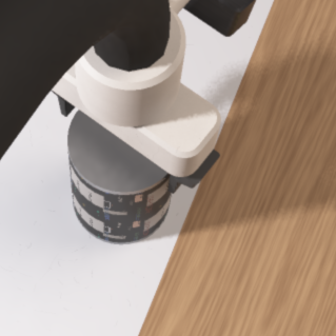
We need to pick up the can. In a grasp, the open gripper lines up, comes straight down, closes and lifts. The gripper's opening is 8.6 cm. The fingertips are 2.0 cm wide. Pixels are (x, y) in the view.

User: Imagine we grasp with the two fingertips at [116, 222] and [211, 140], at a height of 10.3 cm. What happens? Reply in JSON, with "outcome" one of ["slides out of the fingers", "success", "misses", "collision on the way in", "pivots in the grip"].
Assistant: {"outcome": "slides out of the fingers"}
